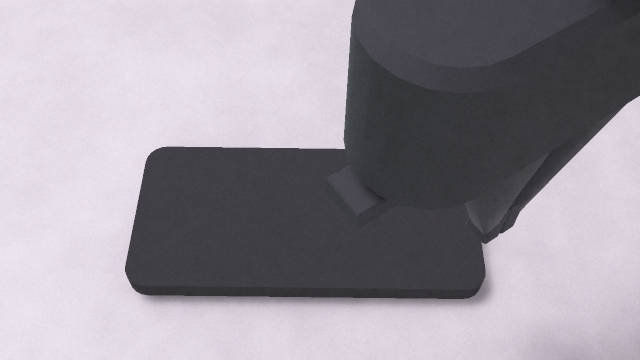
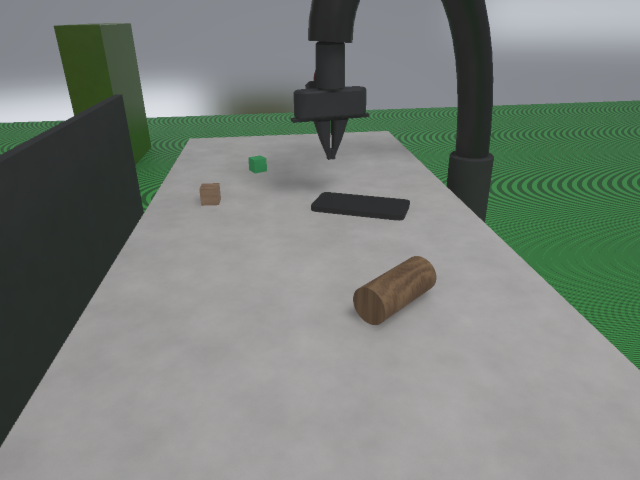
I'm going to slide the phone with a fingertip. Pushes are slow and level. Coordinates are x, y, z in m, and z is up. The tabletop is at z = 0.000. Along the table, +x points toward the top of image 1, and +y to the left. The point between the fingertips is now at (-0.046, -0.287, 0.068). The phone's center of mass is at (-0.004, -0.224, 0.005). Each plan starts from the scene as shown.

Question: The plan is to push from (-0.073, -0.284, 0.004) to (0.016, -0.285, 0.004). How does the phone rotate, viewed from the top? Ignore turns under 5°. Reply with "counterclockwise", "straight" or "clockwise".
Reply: counterclockwise

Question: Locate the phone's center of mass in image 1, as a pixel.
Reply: (306, 218)

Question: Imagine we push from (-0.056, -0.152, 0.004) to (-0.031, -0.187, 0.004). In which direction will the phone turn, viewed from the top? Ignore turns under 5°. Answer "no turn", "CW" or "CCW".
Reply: CW

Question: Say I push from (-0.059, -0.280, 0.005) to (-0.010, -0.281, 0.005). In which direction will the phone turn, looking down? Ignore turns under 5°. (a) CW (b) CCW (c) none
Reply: b

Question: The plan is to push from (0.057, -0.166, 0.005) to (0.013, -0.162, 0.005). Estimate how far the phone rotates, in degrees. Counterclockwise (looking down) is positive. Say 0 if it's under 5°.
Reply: 14

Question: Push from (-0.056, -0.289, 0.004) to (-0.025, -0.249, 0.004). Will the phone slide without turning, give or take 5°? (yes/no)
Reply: no

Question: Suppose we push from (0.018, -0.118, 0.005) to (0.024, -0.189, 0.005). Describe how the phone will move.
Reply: It slides, and turns clockwise by about 15° (seen from above).

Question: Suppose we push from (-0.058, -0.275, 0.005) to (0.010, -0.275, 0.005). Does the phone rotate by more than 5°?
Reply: Yes.
